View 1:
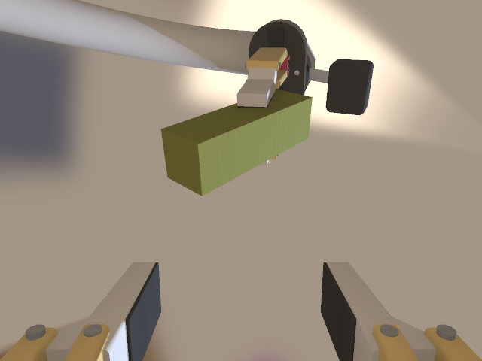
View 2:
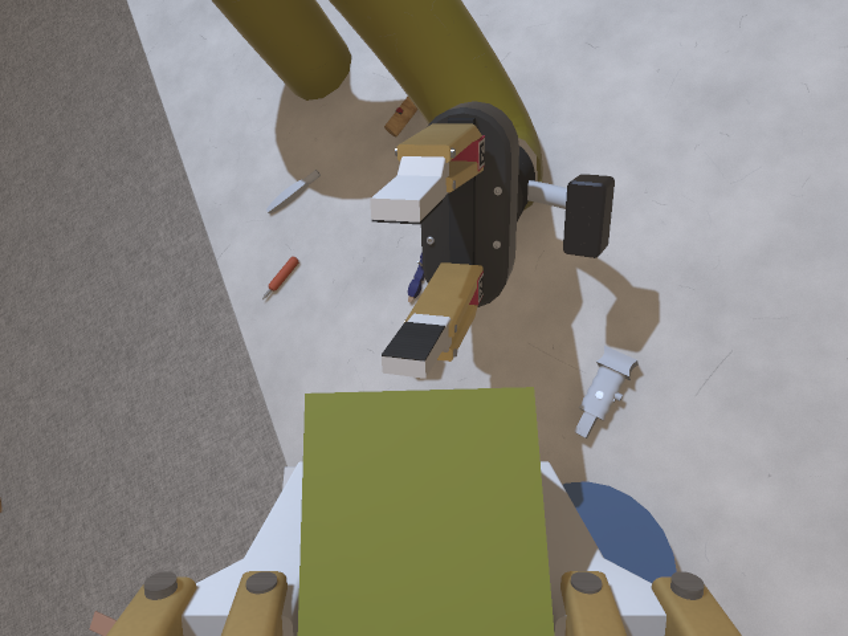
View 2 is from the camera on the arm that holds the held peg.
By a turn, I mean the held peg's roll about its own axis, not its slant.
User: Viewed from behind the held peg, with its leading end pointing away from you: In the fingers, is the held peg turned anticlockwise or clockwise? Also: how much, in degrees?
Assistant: Anticlockwise, 1.6 degrees
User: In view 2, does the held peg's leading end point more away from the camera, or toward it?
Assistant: Away
